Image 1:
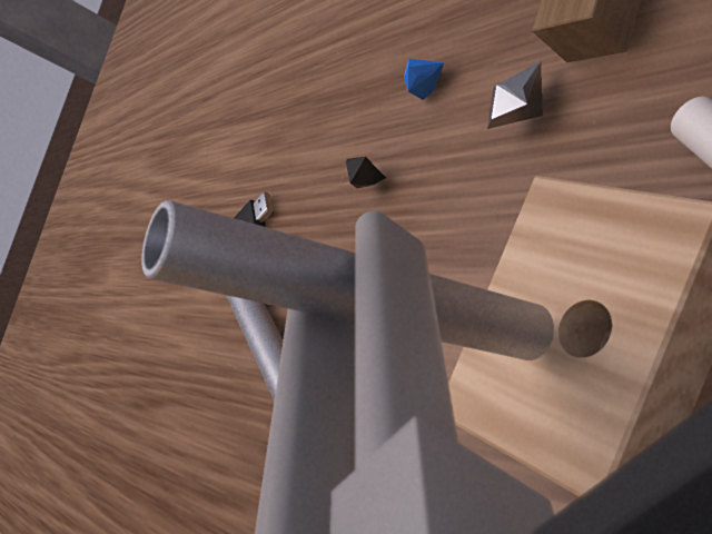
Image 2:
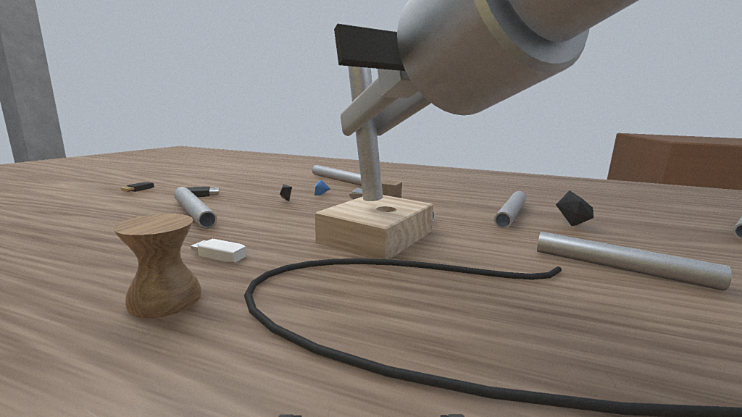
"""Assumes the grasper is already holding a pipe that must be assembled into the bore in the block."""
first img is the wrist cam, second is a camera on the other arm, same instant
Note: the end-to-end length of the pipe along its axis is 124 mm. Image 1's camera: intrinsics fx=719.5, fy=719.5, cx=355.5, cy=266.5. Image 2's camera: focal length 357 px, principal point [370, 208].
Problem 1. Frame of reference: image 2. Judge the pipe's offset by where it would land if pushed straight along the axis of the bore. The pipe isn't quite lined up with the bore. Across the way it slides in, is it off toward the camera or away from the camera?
toward
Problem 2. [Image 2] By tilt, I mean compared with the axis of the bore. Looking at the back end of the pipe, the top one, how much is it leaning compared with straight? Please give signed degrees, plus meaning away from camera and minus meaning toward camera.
-4°
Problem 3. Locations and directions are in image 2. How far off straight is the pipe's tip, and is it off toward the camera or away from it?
4°, away from the camera
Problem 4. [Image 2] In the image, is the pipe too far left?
Yes
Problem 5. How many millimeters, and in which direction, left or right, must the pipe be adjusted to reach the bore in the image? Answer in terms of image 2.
12.8 mm, right
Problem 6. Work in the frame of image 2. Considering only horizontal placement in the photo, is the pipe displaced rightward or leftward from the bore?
It's displaced leftward.
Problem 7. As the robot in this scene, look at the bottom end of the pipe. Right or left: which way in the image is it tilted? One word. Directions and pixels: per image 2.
right
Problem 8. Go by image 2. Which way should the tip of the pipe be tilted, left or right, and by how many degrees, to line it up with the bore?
Left, 7 degrees
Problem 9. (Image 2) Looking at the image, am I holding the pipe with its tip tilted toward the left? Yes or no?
No
